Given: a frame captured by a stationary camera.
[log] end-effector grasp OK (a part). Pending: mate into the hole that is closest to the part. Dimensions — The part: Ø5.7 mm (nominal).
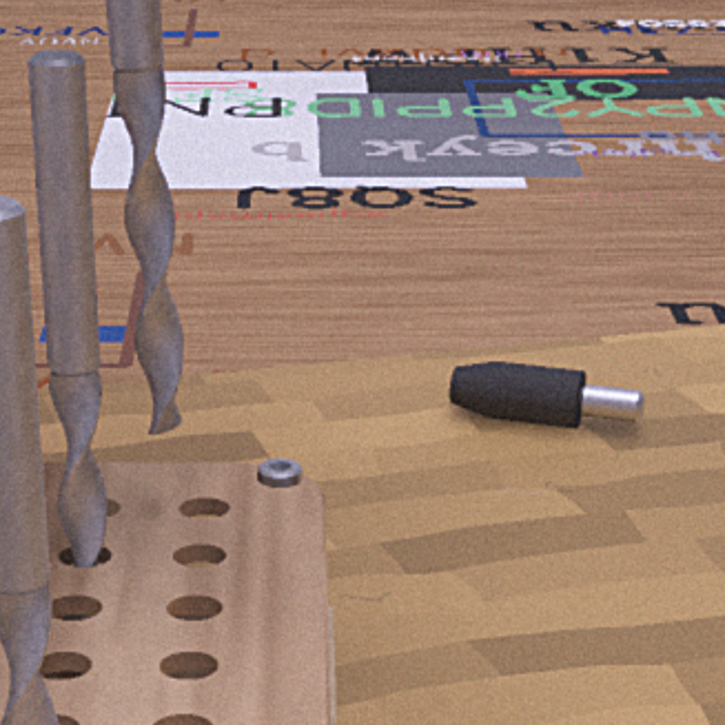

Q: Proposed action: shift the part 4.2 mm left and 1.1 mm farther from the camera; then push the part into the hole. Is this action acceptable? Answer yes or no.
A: No. That move goes the wrong way. Tilt the part's top 2 deg right, pivoting on its lower end. Shift the part 4.2 mm right and 1.1 mm farther from the camera. Then slide it straight in.
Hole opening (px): (204, 508)
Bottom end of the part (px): (165, 426)
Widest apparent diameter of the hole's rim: 51 px
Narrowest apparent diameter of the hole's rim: 21 px
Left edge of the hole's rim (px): (178, 508)
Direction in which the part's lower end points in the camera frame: [0.04, 0.86, 0.51]
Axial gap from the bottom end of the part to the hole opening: 11.0 mm
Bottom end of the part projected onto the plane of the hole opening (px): (168, 512)
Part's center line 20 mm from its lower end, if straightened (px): (159, 258)
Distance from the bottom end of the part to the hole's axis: 4.4 mm
